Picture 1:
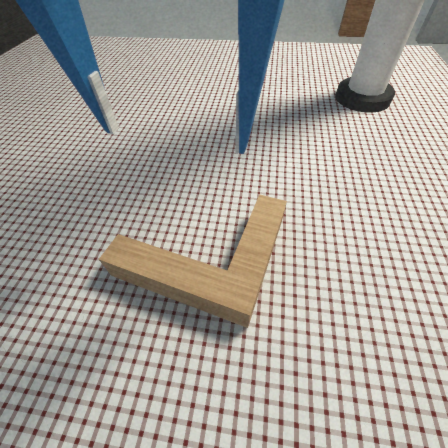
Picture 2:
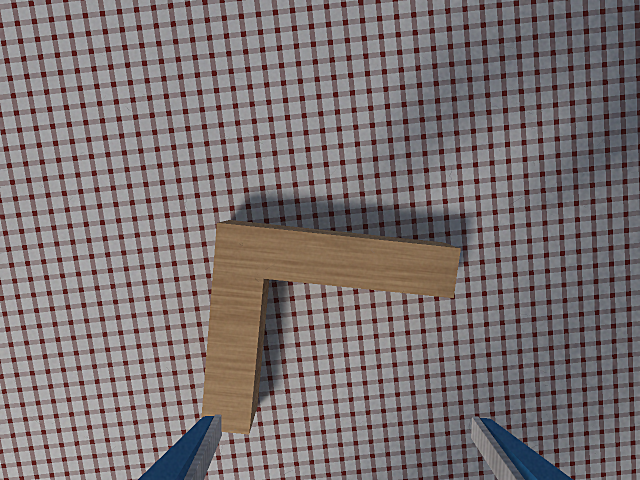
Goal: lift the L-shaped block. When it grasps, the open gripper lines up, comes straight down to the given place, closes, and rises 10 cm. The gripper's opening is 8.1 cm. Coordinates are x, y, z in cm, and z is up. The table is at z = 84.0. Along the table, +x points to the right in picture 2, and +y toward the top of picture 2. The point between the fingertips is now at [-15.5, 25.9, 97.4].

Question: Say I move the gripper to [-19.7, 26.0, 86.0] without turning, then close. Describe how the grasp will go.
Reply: It's held firmly, and lifts cleanly.

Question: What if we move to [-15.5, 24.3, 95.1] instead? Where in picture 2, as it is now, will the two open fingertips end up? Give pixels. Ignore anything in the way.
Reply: [237, 431] and [446, 432]
